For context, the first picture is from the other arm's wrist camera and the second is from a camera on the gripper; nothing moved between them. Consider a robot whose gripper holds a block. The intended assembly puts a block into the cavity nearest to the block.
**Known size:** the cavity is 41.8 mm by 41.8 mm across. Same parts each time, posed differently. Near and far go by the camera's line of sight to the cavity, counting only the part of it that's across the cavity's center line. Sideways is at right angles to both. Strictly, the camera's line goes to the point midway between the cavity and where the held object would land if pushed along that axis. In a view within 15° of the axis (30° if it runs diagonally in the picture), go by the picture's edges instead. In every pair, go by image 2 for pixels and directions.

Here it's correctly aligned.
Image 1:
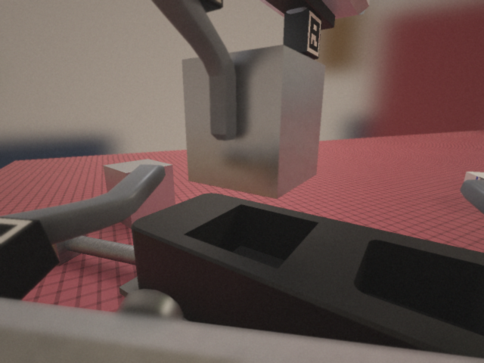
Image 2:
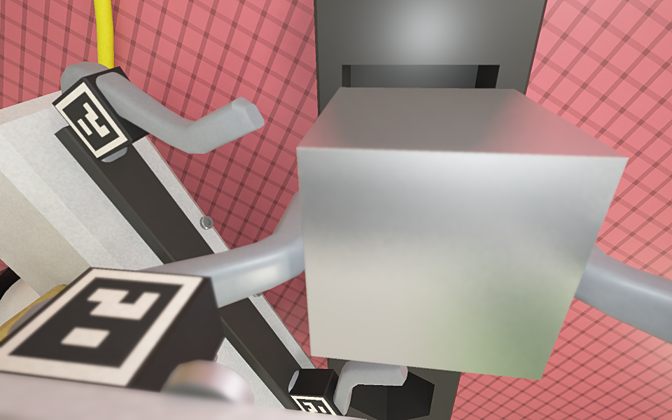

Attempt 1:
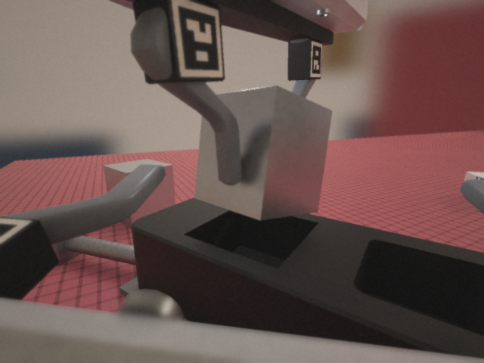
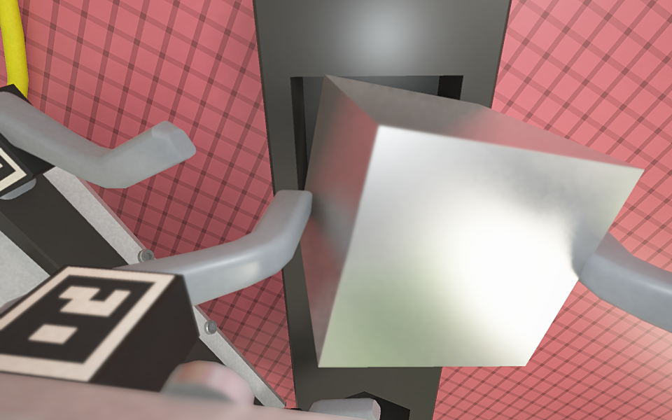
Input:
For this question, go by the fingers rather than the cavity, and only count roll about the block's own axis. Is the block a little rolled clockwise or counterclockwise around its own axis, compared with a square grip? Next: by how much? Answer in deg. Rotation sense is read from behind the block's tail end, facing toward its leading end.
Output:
clockwise, 12.2°

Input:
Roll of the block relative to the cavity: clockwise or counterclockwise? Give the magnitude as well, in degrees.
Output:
clockwise, 12.3°

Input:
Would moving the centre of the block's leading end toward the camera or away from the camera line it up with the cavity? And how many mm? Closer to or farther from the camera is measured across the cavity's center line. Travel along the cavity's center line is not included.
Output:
away, 0.3 mm

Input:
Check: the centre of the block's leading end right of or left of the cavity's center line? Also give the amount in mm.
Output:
right, 2.5 mm
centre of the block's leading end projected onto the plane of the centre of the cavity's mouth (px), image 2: (381, 155)
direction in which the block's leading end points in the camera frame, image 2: [-0.17, -0.46, 0.87]

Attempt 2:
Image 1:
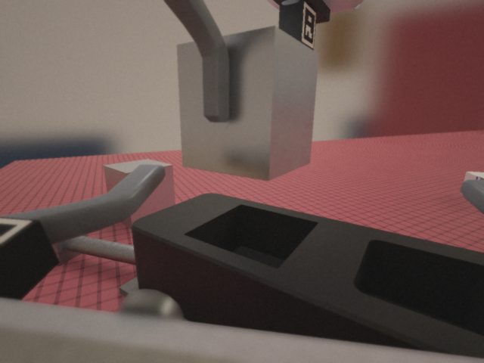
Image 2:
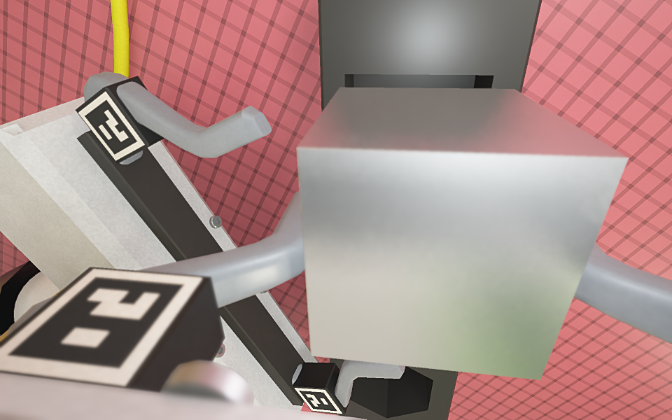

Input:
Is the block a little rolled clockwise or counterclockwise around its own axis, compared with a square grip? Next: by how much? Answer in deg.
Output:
0.0°

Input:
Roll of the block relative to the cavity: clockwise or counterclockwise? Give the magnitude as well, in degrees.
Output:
0.0°

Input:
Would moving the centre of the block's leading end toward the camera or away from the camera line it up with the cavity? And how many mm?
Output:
away, 3.1 mm

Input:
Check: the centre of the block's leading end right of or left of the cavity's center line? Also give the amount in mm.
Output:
right, 0.9 mm
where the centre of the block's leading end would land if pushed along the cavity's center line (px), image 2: (412, 135)
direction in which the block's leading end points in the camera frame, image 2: [0.14, -0.47, 0.87]

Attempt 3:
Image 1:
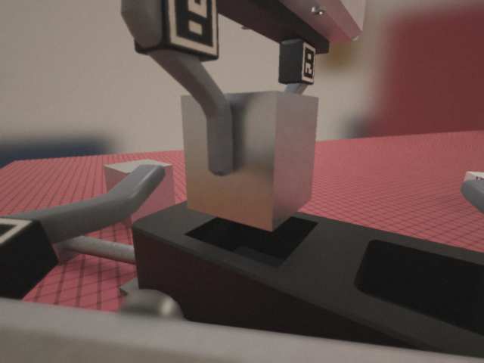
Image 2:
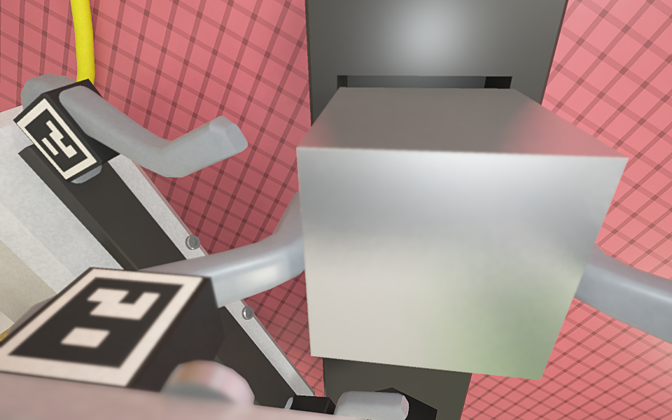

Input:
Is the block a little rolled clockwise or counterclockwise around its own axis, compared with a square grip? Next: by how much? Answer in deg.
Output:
0.0°

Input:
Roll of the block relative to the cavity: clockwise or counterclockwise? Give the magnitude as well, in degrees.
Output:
0.0°

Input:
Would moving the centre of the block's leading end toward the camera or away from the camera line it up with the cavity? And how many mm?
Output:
away, 1.3 mm

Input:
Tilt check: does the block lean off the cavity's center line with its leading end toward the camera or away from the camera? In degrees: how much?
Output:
away, 0.4°

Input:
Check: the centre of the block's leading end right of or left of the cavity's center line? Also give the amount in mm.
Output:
right, 0.2 mm
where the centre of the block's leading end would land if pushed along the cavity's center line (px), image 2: (414, 152)
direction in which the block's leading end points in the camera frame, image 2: [0.14, -0.47, 0.87]

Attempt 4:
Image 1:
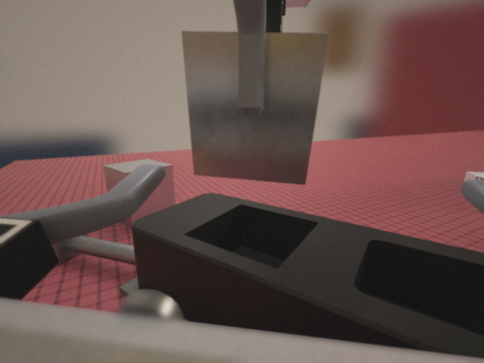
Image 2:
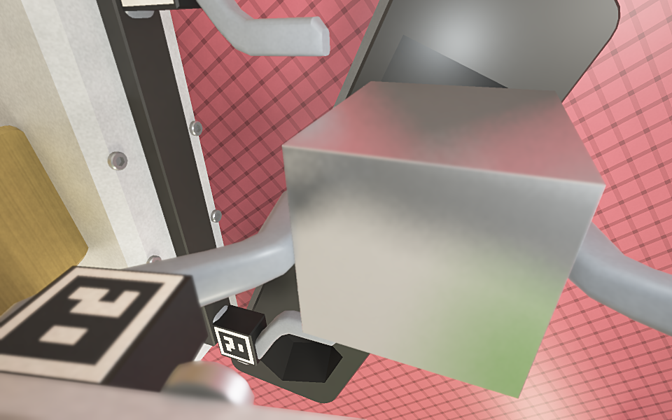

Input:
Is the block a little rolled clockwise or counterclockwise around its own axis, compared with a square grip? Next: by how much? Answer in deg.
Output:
counterclockwise, 0.3°

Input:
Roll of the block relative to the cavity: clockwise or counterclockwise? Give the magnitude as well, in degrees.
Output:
counterclockwise, 24.6°

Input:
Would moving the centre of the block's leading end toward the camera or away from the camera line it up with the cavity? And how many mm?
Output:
away, 0.3 mm

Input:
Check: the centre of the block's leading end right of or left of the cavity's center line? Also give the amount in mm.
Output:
right, 0.7 mm
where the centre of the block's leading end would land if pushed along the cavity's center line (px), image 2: (432, 130)
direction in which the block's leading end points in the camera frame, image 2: [0.36, -0.49, 0.79]

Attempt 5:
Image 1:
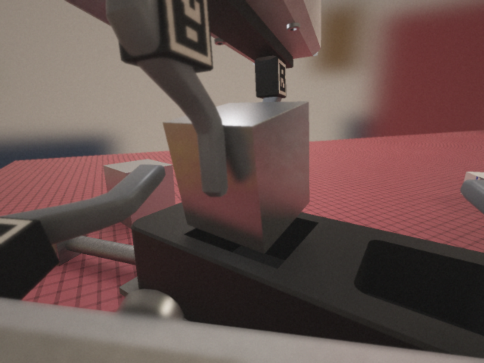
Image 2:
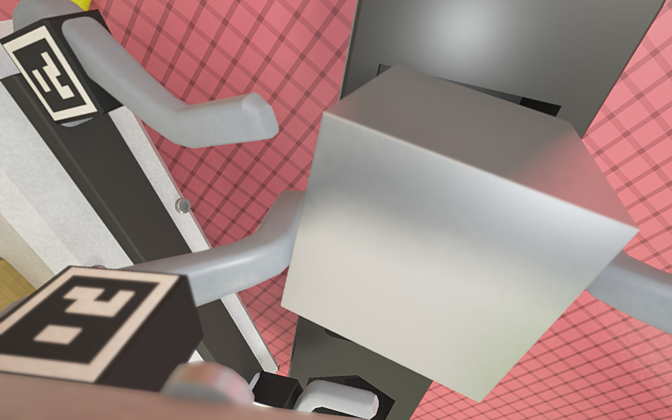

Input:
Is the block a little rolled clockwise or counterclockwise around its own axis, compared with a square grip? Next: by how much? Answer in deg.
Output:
clockwise, 15.2°

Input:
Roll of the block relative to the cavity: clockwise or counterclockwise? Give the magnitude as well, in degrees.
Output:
clockwise, 3.0°

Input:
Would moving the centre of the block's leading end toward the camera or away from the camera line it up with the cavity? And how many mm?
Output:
away, 2.2 mm

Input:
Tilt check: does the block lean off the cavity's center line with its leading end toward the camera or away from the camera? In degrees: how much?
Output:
away, 5.9°

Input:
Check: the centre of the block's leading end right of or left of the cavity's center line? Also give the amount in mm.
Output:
right, 1.3 mm
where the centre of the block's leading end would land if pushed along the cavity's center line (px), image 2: (442, 157)
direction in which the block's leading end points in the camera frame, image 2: [0.35, -0.47, 0.81]
